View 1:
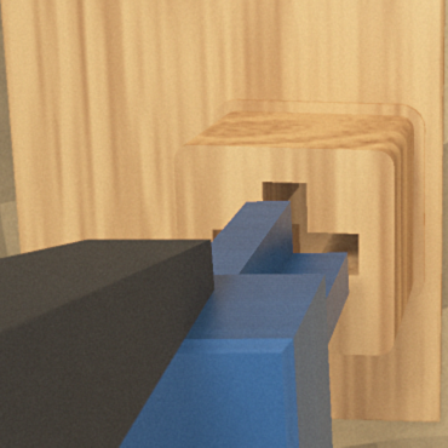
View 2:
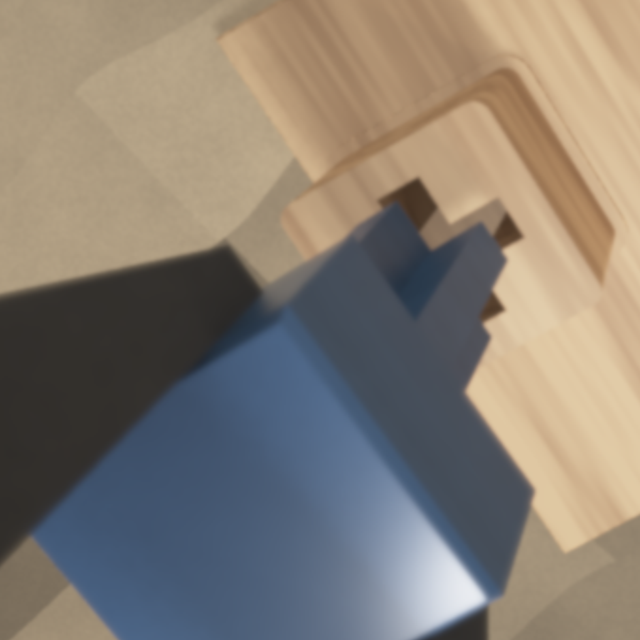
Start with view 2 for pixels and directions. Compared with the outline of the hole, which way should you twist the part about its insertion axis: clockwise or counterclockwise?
Twist it clockwise.
